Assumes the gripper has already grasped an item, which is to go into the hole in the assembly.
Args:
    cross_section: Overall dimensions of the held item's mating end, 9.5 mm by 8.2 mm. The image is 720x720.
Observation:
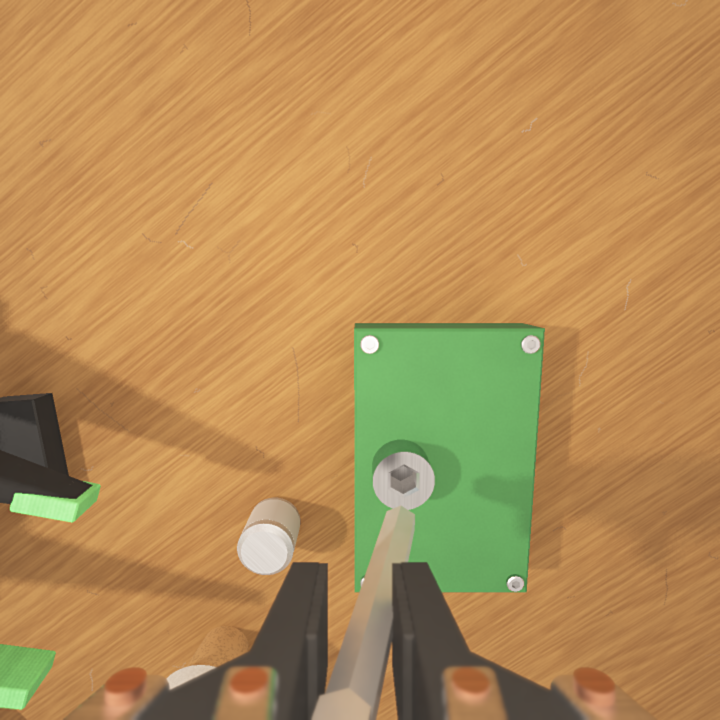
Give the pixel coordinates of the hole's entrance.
x=403, y=481
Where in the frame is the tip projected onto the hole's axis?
x=411, y=515
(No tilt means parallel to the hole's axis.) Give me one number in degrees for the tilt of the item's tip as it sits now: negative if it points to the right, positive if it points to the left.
-13°
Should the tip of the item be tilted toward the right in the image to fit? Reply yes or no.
no
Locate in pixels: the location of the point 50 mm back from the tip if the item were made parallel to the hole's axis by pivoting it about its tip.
x=425, y=662
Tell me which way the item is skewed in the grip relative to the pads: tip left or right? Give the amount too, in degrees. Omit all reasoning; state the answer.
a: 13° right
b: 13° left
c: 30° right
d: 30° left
a
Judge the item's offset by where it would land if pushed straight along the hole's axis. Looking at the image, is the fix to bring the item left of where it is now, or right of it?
The fix is to bring it right.
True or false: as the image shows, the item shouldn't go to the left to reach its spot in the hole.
True
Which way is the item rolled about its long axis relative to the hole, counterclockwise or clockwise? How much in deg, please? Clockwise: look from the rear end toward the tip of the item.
0°
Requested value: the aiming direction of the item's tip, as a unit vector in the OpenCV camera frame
[0.23, -0.17, 0.96]
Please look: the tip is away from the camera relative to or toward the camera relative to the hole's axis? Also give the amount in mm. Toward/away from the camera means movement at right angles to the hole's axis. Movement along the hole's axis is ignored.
away, 0.5 mm
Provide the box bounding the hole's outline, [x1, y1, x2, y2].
[390, 468, 416, 494]
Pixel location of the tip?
x=400, y=519
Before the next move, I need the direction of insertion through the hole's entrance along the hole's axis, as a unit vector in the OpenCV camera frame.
[0.00, -0.17, 0.99]
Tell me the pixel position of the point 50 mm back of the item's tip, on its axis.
x=363, y=658
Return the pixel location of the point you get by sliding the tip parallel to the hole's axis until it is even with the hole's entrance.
x=394, y=484
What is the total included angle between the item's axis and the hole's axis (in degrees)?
13°
